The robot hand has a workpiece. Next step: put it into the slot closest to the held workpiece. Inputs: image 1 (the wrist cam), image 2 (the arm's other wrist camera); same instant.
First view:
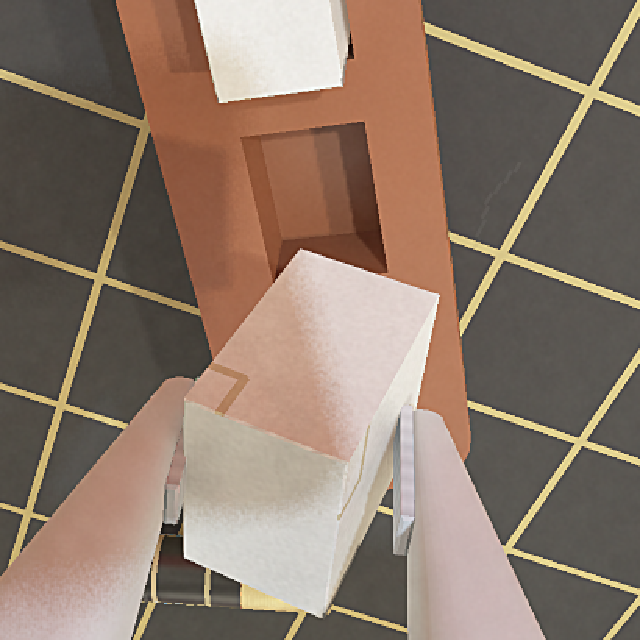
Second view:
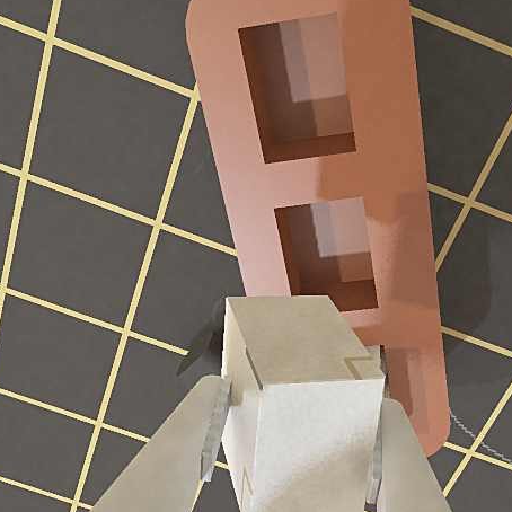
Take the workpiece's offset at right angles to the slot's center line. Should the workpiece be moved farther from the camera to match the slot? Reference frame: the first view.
Yes
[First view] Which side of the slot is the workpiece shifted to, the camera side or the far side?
The camera side, 1.6 mm.
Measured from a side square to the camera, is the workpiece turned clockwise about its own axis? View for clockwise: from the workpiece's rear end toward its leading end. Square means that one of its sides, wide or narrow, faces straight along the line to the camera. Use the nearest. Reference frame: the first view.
no
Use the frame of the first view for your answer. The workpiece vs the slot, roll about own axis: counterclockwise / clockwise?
clockwise
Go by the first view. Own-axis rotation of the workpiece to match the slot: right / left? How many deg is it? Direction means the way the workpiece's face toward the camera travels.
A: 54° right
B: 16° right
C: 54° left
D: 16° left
D
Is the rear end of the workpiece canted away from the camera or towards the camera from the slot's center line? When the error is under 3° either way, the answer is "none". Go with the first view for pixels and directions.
away
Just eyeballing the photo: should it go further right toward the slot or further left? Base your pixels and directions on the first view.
It should go further left.
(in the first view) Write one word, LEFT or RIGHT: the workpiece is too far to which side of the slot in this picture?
RIGHT
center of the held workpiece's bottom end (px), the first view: [357, 350]
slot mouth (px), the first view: [316, 207]
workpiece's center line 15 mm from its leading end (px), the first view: [302, 440]
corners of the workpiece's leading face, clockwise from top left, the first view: [301, 247], [440, 293], [408, 444], [287, 398]
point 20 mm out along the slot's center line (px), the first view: [306, 282]
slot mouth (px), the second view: [327, 259]
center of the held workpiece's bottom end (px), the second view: [271, 362]
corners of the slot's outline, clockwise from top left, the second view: [273, 208], [362, 196], [378, 308], [295, 316]
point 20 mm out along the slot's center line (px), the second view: [321, 309]
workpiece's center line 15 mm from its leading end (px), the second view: [295, 414]
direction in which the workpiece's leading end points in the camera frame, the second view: [-0.27, -0.38, 0.89]
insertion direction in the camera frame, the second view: [0.07, -0.46, 0.88]
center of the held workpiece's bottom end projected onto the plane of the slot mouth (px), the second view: [293, 263]
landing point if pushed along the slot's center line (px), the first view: [365, 202]
